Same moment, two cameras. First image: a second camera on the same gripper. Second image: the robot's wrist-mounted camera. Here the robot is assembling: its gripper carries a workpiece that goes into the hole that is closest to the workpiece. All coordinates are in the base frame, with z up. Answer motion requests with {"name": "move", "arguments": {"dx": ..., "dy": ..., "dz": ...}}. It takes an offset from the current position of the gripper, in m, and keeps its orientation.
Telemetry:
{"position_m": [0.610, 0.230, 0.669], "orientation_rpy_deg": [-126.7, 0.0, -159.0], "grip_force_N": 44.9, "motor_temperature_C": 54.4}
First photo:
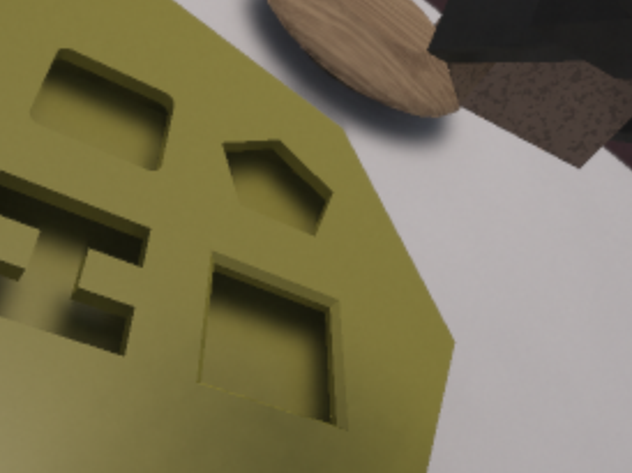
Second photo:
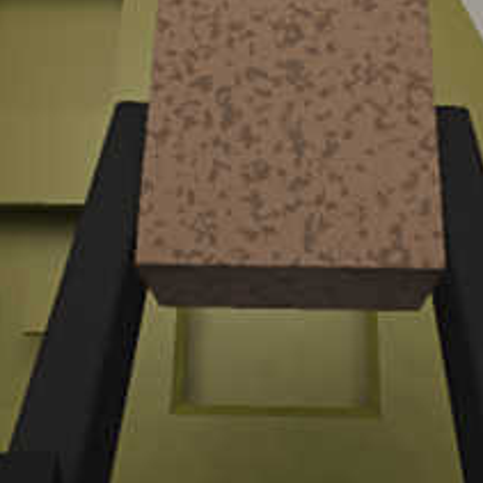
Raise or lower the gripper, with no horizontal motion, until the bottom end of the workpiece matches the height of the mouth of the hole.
{"name": "move", "arguments": {"dx": 0.000, "dy": 0.000, "dz": -0.088}}

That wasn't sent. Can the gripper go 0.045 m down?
{"name": "move", "arguments": {"dx": 0.000, "dy": 0.000, "dz": -0.045}}
